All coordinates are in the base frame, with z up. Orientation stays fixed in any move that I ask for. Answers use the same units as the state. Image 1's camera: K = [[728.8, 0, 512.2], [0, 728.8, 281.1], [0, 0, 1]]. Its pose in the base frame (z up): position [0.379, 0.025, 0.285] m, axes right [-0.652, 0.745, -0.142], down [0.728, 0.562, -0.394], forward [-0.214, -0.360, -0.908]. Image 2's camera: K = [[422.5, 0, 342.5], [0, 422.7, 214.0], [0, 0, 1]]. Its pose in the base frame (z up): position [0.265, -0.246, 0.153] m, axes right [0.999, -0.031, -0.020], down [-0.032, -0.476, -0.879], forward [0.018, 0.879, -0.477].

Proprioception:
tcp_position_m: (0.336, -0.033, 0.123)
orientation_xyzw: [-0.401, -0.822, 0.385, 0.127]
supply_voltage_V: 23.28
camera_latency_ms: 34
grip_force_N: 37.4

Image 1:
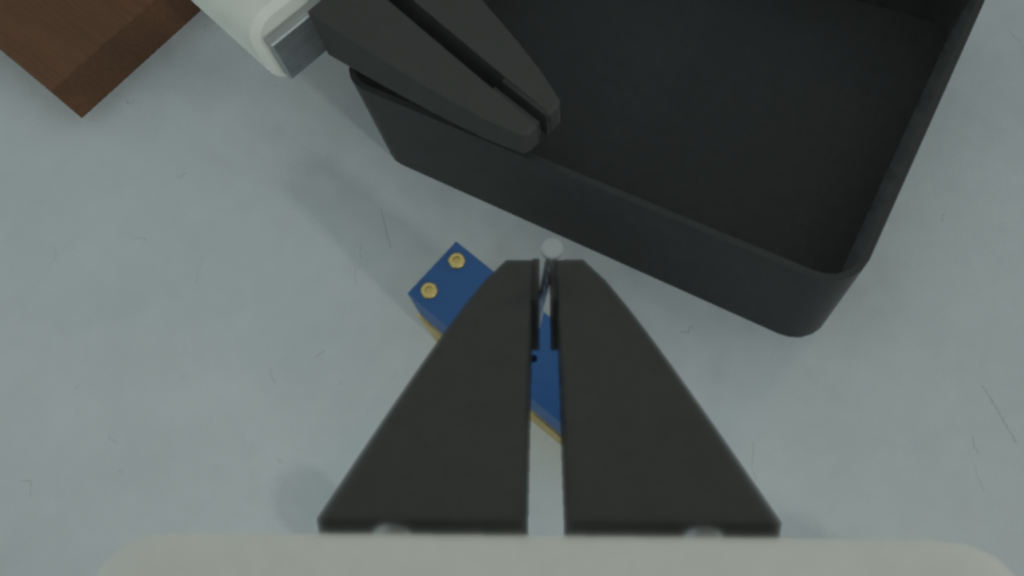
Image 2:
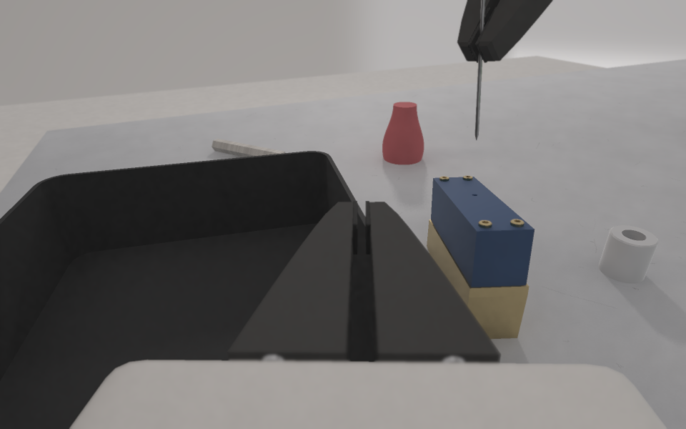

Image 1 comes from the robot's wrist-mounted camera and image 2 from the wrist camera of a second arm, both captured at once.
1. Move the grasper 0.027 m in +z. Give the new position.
(0.336, -0.033, 0.150)

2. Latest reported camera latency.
34 ms
